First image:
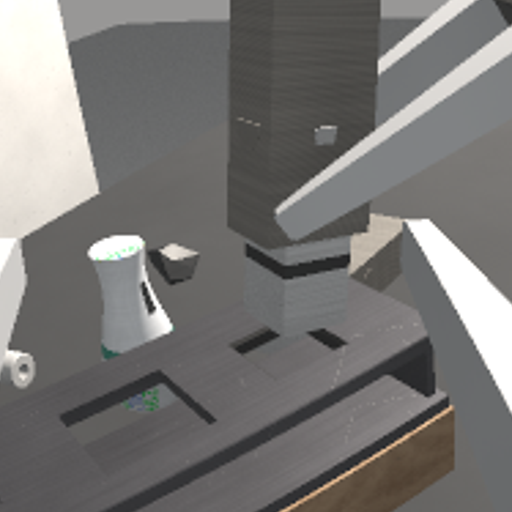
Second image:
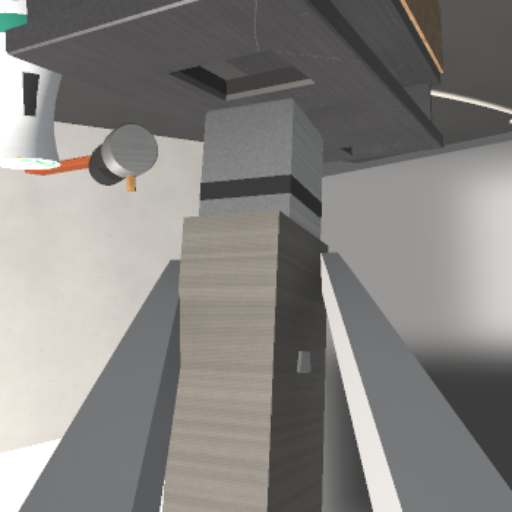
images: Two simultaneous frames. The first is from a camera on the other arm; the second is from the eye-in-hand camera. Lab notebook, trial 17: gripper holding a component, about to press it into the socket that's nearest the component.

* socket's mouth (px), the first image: (287, 344)

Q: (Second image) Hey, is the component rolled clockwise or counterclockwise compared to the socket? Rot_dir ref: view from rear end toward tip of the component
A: clockwise

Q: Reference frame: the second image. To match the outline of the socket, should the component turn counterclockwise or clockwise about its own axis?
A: counterclockwise

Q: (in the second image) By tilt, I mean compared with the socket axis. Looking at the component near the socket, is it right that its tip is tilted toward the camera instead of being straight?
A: No

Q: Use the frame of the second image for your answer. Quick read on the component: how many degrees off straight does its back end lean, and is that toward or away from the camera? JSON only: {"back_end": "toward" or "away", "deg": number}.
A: {"back_end": "toward", "deg": 10}

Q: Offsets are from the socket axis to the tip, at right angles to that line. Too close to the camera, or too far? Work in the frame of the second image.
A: Too close.

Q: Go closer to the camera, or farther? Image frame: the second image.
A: Farther.
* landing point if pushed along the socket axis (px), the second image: (264, 73)
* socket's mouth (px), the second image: (245, 78)
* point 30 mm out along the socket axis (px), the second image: (251, 214)
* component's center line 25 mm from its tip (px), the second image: (261, 236)
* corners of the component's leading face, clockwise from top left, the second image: (209, 110), (292, 98), (320, 134), (246, 143)
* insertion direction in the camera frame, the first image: [0.15, 0.90, 0.41]
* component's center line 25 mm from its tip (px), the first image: (298, 226)

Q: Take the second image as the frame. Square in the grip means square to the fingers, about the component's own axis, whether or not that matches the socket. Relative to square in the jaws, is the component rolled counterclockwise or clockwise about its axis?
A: counterclockwise
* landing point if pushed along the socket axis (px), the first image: (298, 350)
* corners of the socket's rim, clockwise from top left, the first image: (232, 345), (295, 314), (343, 343), (277, 377)
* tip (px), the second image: (267, 123)
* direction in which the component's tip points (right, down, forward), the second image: [0.04, -0.98, 0.18]
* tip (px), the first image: (294, 317)
